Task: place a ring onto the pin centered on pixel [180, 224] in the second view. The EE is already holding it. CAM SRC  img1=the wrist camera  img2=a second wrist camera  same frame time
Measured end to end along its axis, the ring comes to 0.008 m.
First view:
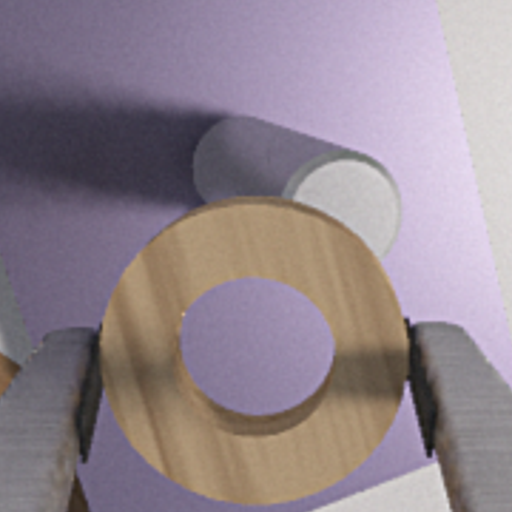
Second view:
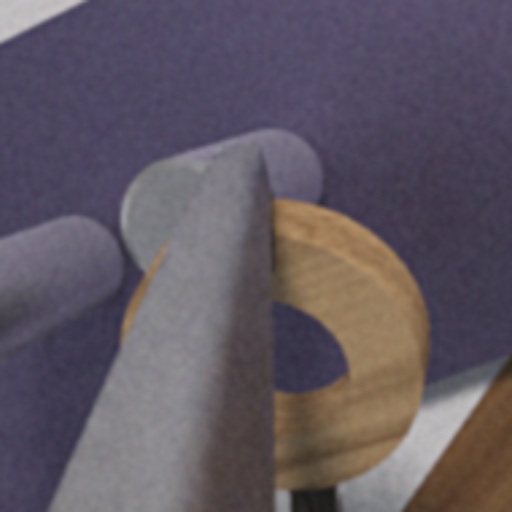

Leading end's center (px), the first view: [257, 340]
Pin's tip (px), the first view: [344, 217]
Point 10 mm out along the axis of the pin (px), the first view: [375, 233]
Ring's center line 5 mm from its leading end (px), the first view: [254, 351]
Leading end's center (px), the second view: [284, 329]
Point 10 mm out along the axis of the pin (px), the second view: [152, 238]
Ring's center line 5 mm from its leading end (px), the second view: [274, 354]
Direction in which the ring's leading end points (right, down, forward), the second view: [0.20, -0.50, 0.84]
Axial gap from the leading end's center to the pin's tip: 6.1 mm
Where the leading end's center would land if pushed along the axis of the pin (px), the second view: [296, 317]
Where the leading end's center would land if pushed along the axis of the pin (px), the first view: [243, 326]
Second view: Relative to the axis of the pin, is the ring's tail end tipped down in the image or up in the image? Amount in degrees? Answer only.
19° down
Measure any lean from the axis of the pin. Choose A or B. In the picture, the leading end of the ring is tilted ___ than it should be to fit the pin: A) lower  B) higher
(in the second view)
B
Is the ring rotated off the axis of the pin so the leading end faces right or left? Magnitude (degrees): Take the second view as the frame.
1° left
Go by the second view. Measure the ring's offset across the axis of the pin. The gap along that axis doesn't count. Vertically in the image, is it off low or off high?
Low
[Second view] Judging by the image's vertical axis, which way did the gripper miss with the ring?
Down
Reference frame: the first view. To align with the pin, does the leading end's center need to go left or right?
Right
